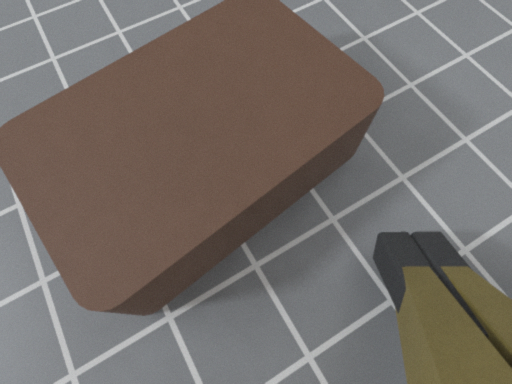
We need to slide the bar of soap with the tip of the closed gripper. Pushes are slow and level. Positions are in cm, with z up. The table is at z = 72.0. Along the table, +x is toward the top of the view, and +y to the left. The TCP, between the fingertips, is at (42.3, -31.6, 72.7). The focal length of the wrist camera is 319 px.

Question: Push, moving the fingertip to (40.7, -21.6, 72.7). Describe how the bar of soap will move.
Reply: It slides, and turns clockwise by about 15° (seen from above).

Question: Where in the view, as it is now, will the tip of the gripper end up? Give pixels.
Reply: (32, 304)

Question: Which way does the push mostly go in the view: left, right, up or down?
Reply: left
